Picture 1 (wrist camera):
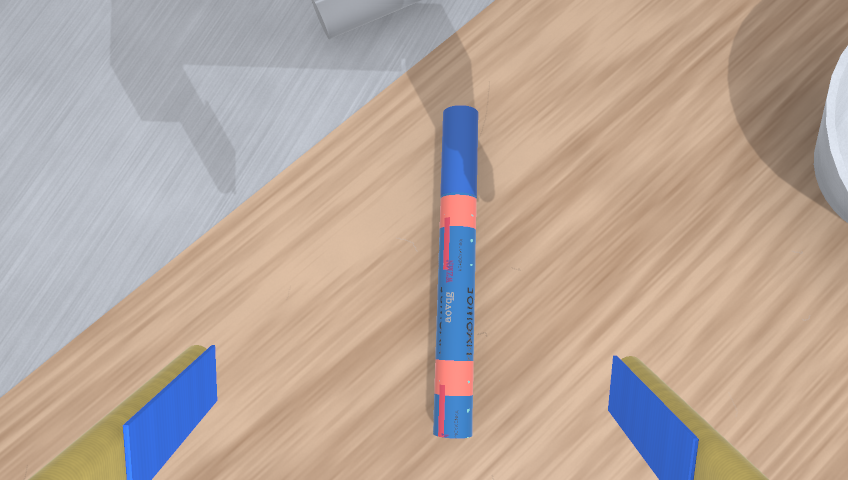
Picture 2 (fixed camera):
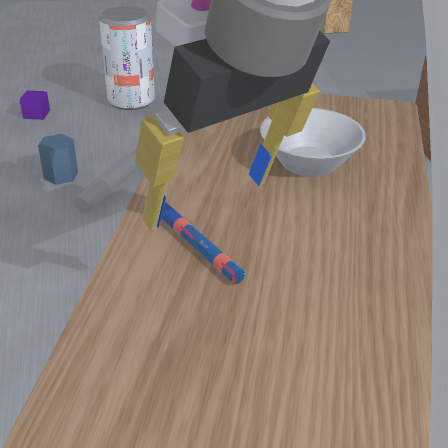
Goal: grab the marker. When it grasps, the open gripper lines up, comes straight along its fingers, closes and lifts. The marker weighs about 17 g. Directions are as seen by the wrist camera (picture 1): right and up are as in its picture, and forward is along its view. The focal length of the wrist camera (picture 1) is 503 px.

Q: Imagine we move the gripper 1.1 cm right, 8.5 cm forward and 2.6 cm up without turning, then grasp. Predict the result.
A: It's held firmly, and lifts cleanly.

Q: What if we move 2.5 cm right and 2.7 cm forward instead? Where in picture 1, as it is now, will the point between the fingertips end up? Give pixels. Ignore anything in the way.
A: (493, 354)

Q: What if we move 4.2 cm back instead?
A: (409, 439)

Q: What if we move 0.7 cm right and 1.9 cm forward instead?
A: (439, 360)

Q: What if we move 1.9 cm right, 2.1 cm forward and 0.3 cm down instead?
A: (477, 369)

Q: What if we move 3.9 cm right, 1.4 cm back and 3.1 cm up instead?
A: (574, 263)

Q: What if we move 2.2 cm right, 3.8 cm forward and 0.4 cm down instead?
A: (481, 360)
